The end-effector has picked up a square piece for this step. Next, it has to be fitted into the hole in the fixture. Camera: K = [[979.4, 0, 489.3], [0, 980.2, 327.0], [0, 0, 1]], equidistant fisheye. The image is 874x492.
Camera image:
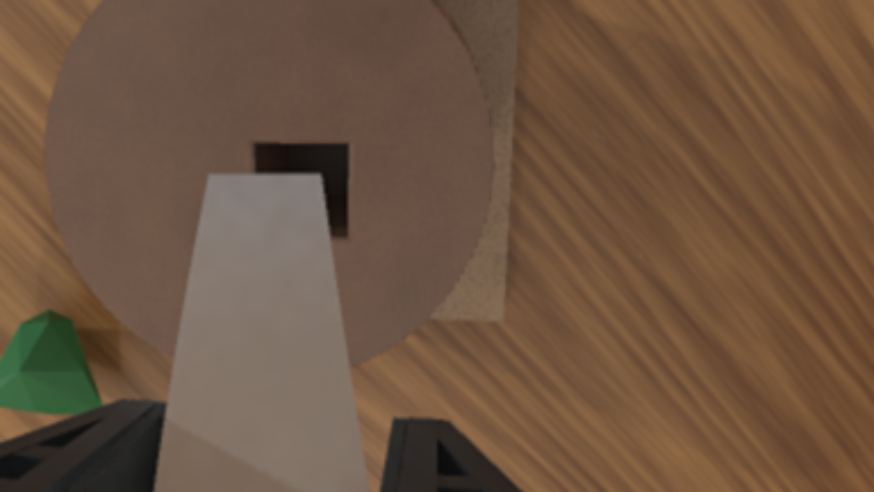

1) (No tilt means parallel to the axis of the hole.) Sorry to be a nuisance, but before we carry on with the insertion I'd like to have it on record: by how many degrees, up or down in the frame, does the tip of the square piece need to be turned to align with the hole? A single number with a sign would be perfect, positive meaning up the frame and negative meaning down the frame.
-7.9°
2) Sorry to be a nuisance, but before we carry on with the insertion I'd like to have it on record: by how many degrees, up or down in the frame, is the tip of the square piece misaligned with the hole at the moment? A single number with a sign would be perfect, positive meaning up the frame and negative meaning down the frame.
+7.9°
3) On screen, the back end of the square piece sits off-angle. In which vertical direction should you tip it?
Up
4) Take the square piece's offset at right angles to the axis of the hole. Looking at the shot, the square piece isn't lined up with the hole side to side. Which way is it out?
Left
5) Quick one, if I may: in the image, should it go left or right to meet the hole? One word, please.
right
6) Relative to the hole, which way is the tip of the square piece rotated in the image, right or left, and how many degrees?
Left, 9.5 degrees
